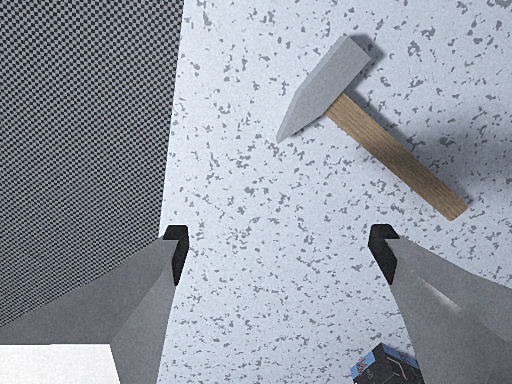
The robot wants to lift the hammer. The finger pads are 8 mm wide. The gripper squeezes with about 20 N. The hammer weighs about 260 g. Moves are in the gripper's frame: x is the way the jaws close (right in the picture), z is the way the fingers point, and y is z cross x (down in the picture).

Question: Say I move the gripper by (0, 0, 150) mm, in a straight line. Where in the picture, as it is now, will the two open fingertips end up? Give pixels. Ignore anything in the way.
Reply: (221, 132) and (309, 132)

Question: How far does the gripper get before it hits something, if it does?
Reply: About 146 mm
